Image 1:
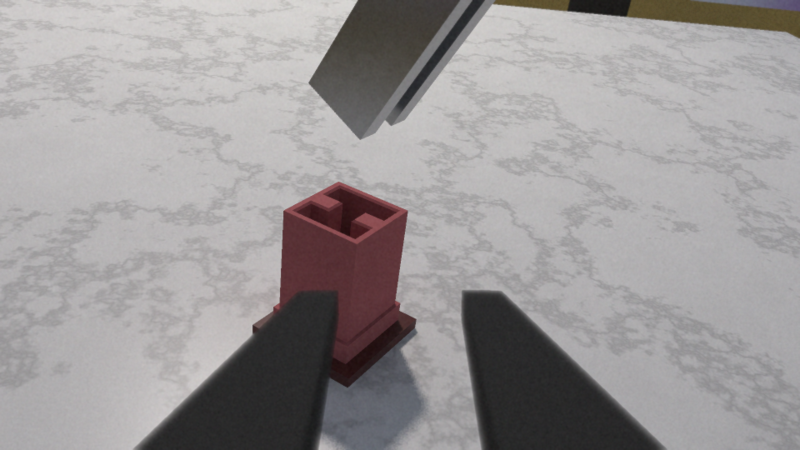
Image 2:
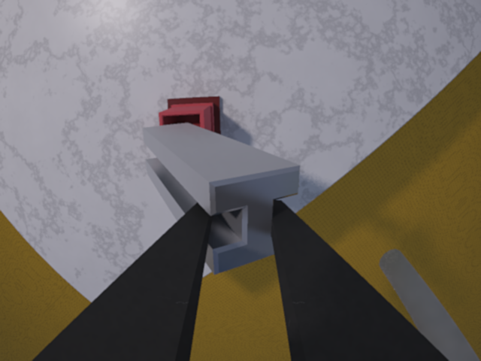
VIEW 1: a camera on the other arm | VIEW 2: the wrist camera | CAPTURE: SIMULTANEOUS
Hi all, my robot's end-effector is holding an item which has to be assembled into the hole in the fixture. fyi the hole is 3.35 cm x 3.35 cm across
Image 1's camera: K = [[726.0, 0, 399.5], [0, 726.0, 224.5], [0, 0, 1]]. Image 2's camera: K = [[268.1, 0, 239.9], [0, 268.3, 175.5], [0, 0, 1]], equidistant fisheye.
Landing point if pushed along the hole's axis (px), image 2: (181, 134)
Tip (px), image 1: (356, 104)
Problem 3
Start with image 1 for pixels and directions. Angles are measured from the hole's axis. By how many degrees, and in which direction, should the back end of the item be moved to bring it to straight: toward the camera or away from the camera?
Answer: 18°, away from the camera
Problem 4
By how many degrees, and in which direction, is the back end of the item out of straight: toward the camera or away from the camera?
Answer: 18°, toward the camera
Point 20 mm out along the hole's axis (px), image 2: (176, 138)
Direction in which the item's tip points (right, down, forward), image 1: [-0.50, 0.58, 0.65]
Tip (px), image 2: (166, 147)
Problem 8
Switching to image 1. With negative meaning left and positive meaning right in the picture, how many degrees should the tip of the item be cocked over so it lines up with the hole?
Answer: 23°
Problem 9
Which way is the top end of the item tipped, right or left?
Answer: It's tipped right.
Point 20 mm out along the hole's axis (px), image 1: (350, 171)
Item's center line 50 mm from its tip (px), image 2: (188, 165)
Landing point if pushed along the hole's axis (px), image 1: (346, 210)
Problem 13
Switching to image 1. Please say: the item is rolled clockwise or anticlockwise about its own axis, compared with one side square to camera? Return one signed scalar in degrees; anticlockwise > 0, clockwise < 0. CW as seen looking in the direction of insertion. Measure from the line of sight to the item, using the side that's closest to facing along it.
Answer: -21
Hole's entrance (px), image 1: (347, 210)
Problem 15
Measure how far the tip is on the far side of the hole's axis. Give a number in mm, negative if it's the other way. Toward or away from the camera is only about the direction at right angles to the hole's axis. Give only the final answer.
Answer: -0.1
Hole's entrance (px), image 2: (182, 133)
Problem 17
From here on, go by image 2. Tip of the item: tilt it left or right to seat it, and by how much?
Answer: Right by 29°
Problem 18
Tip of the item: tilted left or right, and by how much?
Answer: Left by 29°
